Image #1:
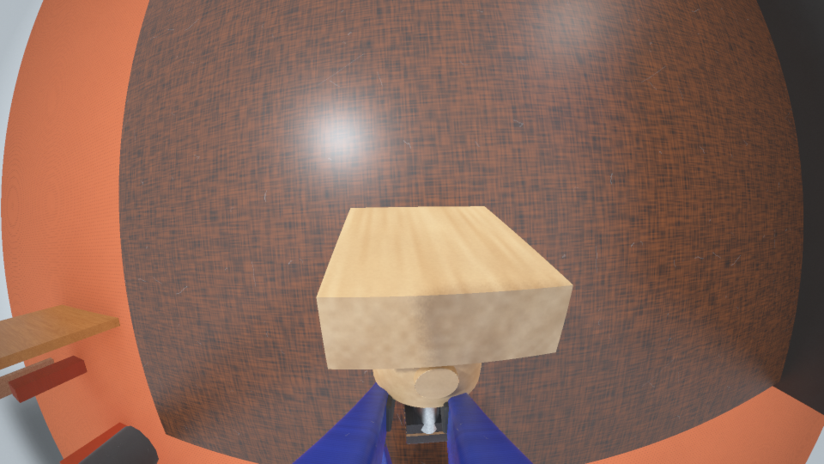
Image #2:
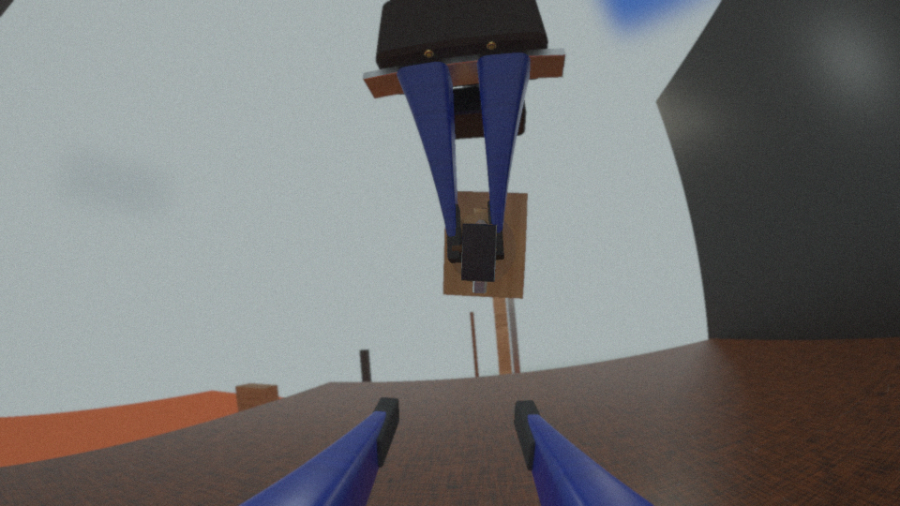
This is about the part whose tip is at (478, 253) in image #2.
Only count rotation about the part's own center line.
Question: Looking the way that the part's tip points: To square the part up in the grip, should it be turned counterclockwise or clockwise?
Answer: clockwise
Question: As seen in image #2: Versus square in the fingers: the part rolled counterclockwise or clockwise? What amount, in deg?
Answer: 6 deg clockwise
